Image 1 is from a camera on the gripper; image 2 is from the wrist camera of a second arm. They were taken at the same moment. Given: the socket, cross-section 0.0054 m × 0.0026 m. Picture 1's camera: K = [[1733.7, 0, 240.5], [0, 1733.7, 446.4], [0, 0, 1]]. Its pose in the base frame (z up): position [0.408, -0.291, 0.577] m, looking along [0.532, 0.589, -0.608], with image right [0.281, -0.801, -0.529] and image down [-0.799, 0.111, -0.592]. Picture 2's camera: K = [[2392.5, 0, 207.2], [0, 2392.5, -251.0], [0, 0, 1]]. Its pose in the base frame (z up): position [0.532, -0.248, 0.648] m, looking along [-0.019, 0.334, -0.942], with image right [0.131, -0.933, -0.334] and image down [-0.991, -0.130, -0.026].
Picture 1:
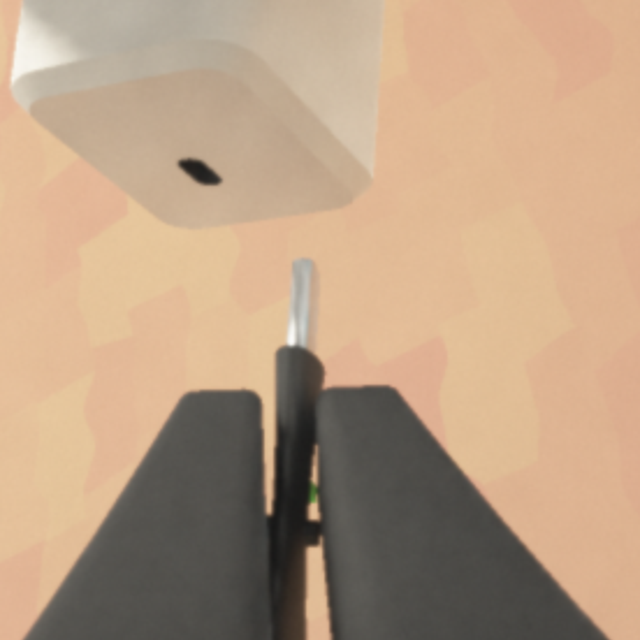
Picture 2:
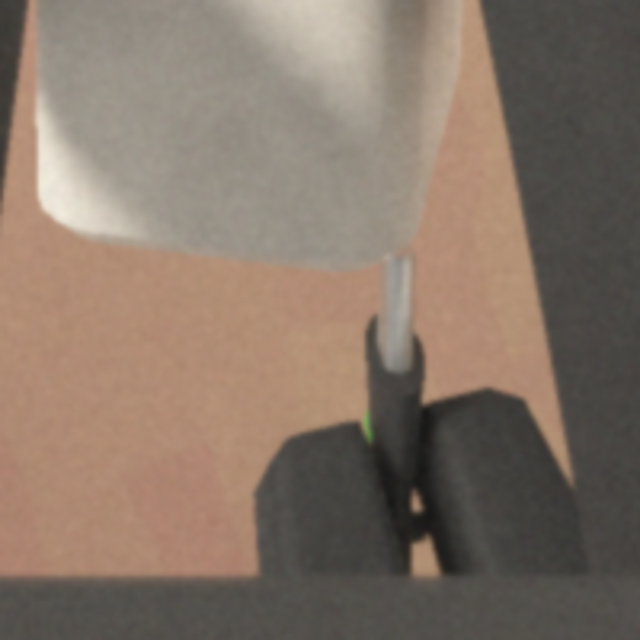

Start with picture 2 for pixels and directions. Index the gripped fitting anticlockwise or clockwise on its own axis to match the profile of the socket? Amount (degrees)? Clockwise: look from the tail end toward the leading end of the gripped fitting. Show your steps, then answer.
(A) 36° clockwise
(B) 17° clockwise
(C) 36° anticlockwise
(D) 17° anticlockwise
Across its leading end, its midline runs from (383, 240) to (412, 238)
Matched to the socket, that would run from (383, 237) to (412, 241)
So it's rolled about 17° clockwise
Final answer: D
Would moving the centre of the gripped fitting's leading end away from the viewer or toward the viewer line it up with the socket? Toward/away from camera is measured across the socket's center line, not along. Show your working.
Picture 2: leading end at (398, 239), socket at (250, 125)
Picture 1: leading end at (306, 268), socket at (200, 172)
Let g be the gap along the axis, d the offset away from picture 2's camera, and s the offset to the right in picture 2
s ≈ 9.8 mm
In picture 2 it looks 7.2 mm out along the axis: 0.88 g - 0.48 d + 0.02 s = 7.2
In picture 1 it looks 7.0 mm out along the axis: 0.9 g + 0.4 d - 0.17 s = 7.0
Solving: g = 8.9 mm, d = 1.7 mm
Final answer: Toward
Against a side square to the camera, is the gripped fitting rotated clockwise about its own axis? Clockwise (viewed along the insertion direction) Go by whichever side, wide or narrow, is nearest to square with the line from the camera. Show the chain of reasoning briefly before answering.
Across its leading end, its midline runs from (383, 240) to (412, 238)
Square to the camera, that would run from (383, 238) to (412, 240)
So it's rolled about 9° clockwise
Final answer: Yes
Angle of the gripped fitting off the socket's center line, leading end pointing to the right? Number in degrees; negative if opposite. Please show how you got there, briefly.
Leading end at (398, 239)
20 mm back along its center line: (391, 493)
If it were straight, that would be at (387, 492)
The difference has a component of 3.5 px to the right
At about 14.6 px/mm, that's 3.5 / 14.6 = 0.2 mm
Its tail end leans asin(0.2 / 20) = 1° that way, so its leading end points to the left
Final answer: -1
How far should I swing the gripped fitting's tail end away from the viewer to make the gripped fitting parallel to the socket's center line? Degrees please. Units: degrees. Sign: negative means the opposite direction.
0
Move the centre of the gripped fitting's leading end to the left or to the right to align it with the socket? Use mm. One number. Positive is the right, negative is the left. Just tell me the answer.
-9.8
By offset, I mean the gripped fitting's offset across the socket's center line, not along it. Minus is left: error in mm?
9.8 mm
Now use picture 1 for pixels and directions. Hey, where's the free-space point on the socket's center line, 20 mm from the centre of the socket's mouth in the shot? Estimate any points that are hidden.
(178, 390)
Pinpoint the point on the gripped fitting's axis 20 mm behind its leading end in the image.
(291, 498)
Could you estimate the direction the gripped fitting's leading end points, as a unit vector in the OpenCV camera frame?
[0.07, -0.95, 0.30]
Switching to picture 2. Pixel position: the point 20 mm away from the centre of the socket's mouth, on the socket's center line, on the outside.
(245, 389)
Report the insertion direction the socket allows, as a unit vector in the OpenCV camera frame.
[0.01, -0.94, -0.34]
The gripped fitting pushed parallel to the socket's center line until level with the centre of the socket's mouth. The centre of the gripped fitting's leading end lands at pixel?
(403, 118)
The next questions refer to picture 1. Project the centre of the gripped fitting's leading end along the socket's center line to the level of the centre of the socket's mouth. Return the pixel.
(314, 172)
